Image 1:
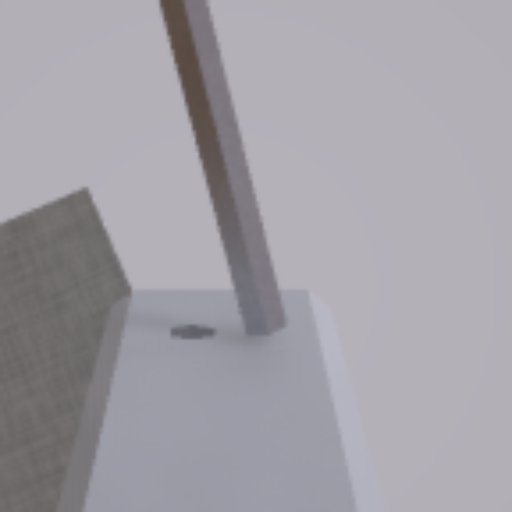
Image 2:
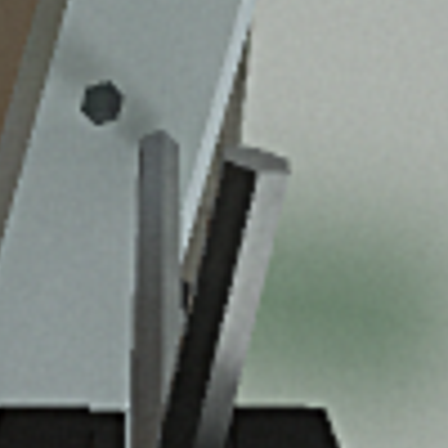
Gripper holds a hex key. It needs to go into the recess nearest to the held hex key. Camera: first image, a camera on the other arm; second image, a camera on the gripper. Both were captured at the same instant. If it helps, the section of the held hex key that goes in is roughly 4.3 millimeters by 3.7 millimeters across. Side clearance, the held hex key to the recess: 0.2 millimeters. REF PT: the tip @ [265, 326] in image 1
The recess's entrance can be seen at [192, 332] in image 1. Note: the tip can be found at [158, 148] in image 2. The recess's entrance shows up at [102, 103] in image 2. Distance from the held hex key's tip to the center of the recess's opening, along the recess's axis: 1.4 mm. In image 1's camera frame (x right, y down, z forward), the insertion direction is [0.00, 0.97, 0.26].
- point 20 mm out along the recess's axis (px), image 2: [155, 143]

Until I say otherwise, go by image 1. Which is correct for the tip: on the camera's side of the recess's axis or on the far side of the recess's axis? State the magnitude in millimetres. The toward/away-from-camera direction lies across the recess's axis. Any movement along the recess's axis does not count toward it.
camera's side, 2.9 mm

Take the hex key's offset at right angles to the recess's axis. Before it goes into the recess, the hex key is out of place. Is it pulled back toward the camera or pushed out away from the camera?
Pulled back

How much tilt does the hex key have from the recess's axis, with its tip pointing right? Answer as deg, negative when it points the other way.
+13

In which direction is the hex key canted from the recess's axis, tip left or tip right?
right
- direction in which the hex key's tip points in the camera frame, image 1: [0.23, 0.87, 0.43]
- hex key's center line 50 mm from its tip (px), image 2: [156, 365]
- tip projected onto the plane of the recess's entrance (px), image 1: [265, 341]

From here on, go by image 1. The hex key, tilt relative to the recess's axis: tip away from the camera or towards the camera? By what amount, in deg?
away, 12°

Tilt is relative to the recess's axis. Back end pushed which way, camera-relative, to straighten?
Away from the camera.
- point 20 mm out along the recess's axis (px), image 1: [190, 117]
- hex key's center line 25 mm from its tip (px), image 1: [200, 68]
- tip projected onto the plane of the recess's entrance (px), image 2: [154, 145]
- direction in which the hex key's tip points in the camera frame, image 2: [0.01, -0.28, 0.96]
